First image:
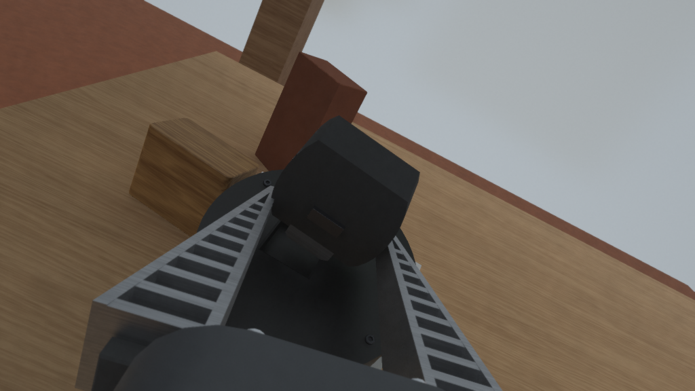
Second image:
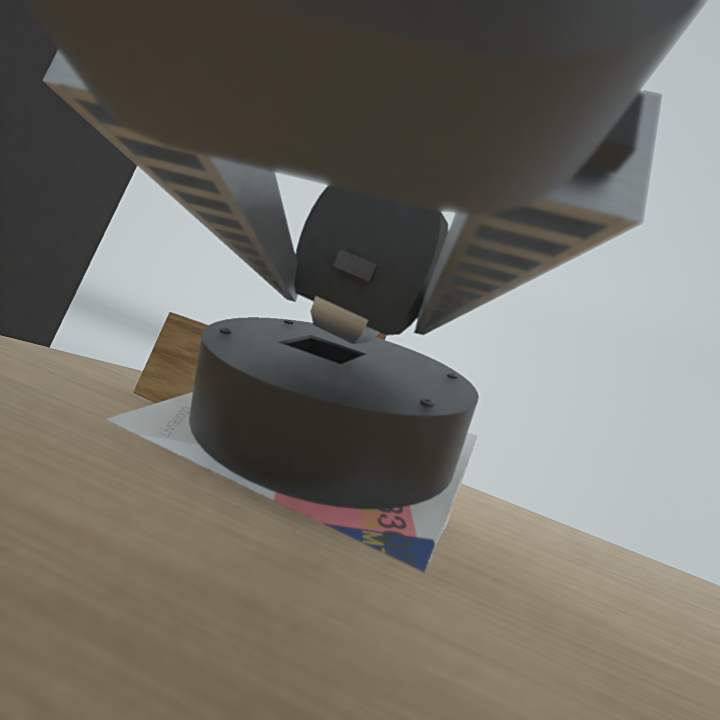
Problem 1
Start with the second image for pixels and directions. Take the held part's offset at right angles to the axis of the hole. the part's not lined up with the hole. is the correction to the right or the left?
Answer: to the left
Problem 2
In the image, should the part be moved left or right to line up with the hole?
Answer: Left
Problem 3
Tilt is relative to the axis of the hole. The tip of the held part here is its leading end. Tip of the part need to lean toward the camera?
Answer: No
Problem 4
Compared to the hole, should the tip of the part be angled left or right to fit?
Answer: Right.
